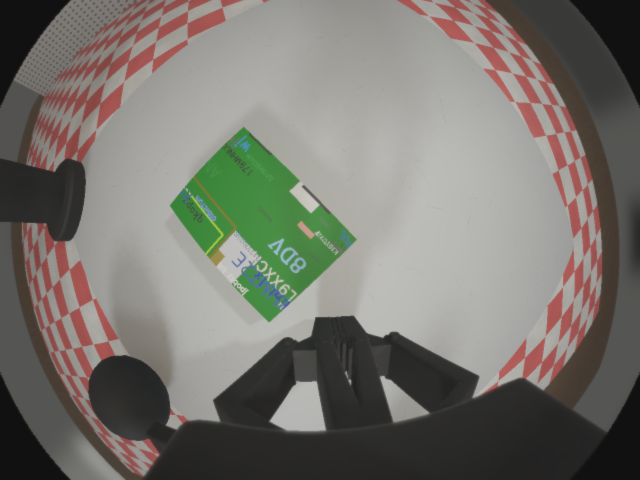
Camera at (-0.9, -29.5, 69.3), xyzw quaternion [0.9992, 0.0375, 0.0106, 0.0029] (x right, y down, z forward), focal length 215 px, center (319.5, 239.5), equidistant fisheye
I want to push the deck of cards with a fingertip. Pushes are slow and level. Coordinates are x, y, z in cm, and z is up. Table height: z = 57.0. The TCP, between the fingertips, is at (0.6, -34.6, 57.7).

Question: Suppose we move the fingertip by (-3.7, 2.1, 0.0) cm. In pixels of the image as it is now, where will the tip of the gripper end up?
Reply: (272, 290)

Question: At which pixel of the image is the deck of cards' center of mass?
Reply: (255, 221)

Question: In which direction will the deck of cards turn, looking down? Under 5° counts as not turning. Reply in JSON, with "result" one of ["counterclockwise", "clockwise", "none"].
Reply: {"result": "clockwise"}

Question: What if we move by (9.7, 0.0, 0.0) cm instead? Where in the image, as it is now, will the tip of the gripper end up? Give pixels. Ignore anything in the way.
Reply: (469, 323)
